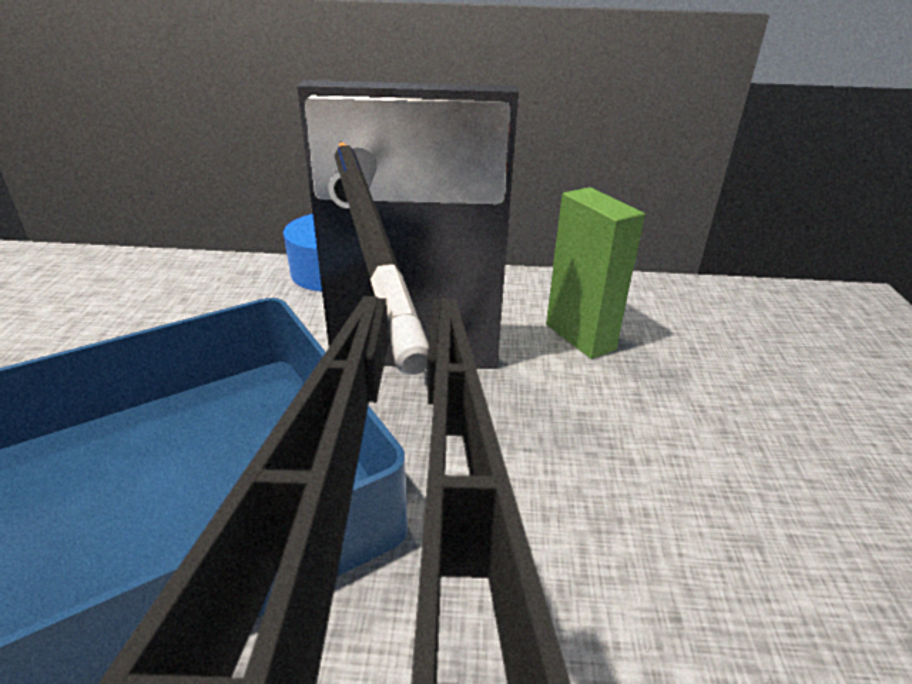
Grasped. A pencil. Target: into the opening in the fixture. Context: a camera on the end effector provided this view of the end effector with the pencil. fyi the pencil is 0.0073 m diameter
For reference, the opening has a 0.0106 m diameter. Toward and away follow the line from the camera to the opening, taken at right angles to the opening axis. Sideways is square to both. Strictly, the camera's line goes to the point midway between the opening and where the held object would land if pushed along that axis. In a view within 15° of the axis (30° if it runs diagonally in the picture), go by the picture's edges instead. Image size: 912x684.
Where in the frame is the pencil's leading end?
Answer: (340, 142)

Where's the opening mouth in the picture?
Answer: (347, 190)

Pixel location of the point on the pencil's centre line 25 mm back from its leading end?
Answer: (349, 169)

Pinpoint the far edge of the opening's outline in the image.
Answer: (341, 201)

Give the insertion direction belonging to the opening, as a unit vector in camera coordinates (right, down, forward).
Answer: [0.02, -0.57, 0.82]

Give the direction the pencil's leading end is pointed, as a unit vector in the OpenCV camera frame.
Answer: [-0.26, -0.59, 0.76]

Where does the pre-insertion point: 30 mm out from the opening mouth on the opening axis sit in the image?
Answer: (332, 221)

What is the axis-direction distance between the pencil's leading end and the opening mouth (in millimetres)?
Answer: 5

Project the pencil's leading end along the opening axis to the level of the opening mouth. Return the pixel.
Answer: (343, 138)

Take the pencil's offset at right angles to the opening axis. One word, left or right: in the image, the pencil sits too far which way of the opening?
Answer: left

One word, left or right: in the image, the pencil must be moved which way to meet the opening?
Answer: right

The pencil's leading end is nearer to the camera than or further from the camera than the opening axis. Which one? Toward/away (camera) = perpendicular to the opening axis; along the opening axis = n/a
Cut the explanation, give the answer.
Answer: nearer

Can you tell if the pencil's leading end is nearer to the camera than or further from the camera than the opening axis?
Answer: nearer

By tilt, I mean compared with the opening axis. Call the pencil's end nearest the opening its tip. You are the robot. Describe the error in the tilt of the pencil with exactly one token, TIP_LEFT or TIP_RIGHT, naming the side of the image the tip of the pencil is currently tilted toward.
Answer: TIP_LEFT

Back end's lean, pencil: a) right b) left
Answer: a
